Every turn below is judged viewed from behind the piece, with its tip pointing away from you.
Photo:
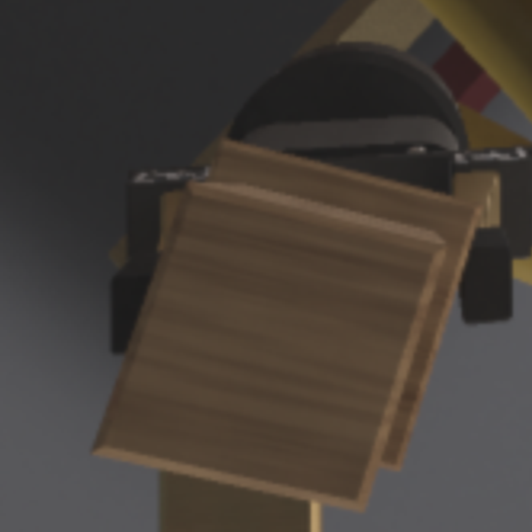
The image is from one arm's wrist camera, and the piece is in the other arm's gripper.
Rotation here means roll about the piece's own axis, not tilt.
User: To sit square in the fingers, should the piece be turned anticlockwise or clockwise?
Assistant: clockwise
